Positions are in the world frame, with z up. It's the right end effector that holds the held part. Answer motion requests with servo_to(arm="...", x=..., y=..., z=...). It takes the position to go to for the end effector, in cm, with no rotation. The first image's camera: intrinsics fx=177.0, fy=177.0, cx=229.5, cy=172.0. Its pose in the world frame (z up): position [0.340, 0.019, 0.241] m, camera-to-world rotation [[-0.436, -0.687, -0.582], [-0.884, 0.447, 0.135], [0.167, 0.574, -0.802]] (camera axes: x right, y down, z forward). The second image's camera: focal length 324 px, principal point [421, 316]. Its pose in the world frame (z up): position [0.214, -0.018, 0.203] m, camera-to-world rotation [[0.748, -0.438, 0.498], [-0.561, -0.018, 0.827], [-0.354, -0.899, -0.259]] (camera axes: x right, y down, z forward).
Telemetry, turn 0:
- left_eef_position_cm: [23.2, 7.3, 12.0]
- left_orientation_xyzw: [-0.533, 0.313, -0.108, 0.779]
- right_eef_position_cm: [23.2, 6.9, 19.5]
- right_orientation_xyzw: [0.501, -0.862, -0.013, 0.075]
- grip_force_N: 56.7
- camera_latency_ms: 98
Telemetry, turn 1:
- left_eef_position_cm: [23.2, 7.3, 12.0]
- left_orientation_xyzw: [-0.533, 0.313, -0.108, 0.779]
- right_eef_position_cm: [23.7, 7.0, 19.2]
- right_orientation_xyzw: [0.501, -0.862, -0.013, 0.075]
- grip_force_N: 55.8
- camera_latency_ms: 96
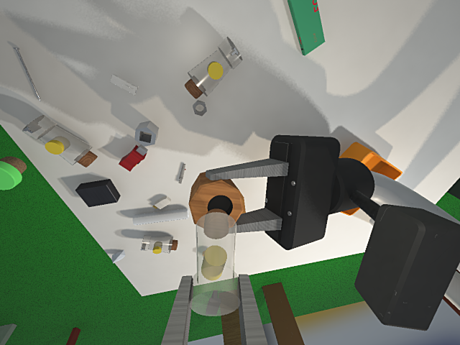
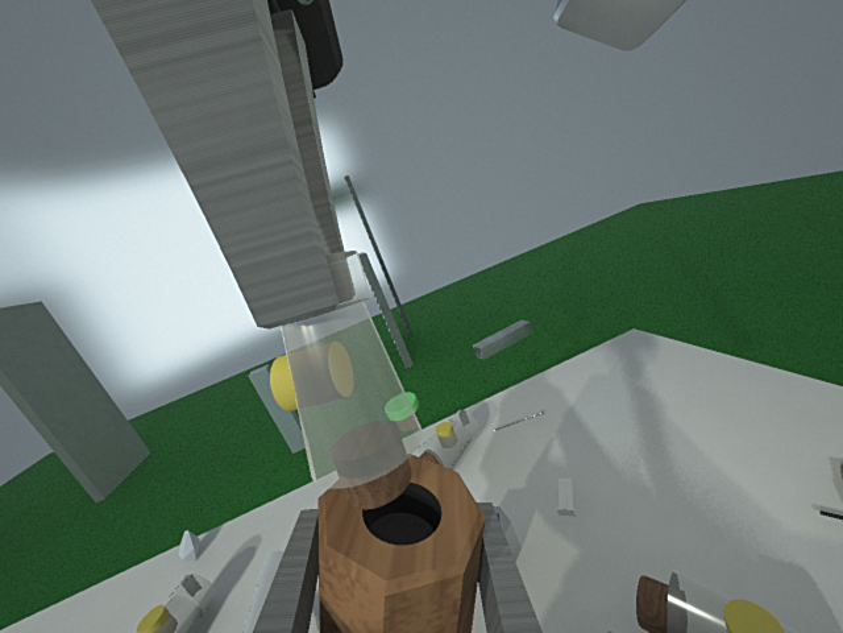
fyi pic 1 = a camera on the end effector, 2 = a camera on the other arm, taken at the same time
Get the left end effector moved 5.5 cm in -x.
servo_to(arm="left", x=17.7, y=7.3, z=12.0)
